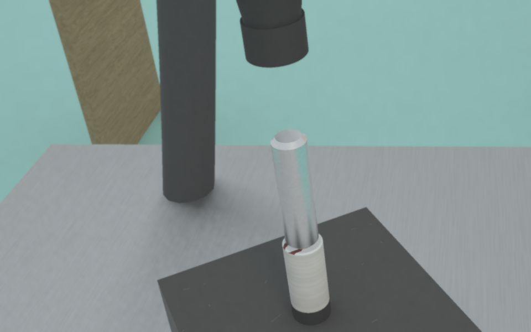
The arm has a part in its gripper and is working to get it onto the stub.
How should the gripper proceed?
It's lined up and straight, so slide it straight on.
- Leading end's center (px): [277, 53]
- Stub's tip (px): [288, 135]
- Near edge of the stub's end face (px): [289, 142]
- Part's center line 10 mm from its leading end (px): [273, 28]
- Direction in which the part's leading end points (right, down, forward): [0.13, 0.83, 0.54]
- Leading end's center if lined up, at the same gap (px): [277, 53]
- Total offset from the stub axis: 0.0 mm
